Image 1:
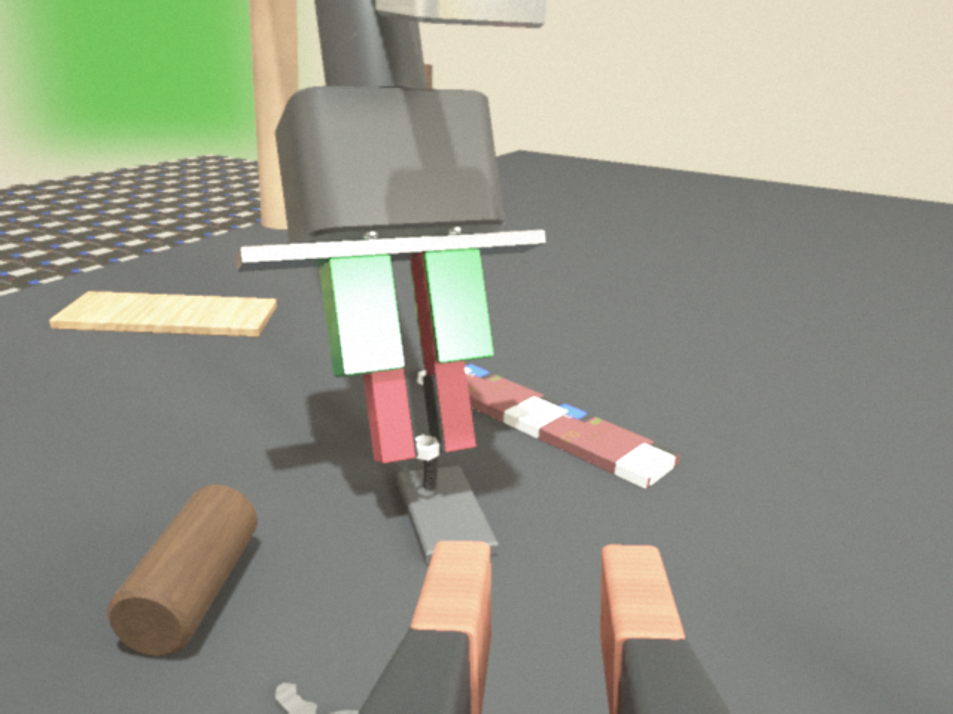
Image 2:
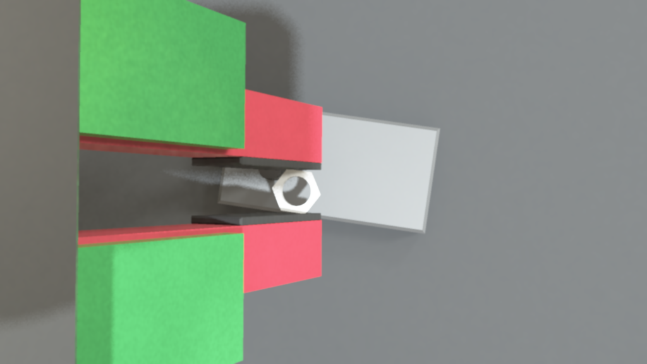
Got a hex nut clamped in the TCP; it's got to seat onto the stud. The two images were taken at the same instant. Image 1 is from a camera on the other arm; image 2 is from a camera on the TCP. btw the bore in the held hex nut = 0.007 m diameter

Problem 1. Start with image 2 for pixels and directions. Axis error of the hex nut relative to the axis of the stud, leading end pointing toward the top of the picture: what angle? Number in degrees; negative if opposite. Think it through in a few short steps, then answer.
Leading end at [297, 191]
10 mm back along its center line: [295, 191]
If it were straight, that would be at [293, 191]
The difference has a component of 0.1 px toward the bottom of the picture
At about 4.51 px/mm, that's 0.1 / 4.51 = 0.0 mm
Its rear end leans asin(0.0 / 10) = 0° that way
=> 0

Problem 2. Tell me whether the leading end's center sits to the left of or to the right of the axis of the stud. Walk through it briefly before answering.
Leading end at [297, 191], stud at [269, 167]
Gap along the axis ≈ 6.9 mm
Pushed straight on, it lands at [299, 191]
Its miss has a component of 29.9 px right
Scale that way ≈ 4.02 px/mm
Offset = 29.9 / 4.02 = 7.4 mm
=> right

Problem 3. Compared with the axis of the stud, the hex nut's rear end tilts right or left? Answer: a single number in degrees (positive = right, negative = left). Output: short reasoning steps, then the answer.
Leading end at [297, 191]
10 mm back along its center line: [295, 191]
If it were straight, that would be at [293, 191]
The difference has a component of 1.7 px right
At about 4.5 px/mm, that's 1.7 / 4.5 = 0.4 mm
Its rear end leans asin(0.4 / 10) = 2° that way, so its leading end points left
=> 2

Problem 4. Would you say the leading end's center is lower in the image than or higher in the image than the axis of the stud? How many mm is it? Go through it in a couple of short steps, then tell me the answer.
Leading end at [297, 191], stud at [269, 167]
Gap along the axis ≈ 6.9 mm
Pushed straight on, it lands at [299, 191]
Its miss has a component of 23.5 px toward the bottom of the picture
Scale that way ≈ 4.04 px/mm
Offset = 23.5 / 4.04 = 5.8 mm
=> 5.8 mm lower
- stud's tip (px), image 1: [431, 456]
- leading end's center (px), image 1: [425, 453]
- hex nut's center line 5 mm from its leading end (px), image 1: [425, 442]
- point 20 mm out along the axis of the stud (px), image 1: [432, 414]
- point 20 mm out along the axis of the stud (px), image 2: [257, 164]
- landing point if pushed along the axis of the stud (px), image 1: [424, 467]

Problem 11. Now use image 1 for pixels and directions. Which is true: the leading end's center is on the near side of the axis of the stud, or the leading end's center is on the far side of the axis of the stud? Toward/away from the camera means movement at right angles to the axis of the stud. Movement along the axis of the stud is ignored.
near side

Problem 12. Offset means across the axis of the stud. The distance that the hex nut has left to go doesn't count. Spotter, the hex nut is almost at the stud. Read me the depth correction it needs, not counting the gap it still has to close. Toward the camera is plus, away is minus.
-9.1 mm

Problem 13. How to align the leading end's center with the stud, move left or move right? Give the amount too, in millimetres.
2.5 mm right

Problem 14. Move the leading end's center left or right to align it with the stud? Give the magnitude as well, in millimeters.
2.5 mm right
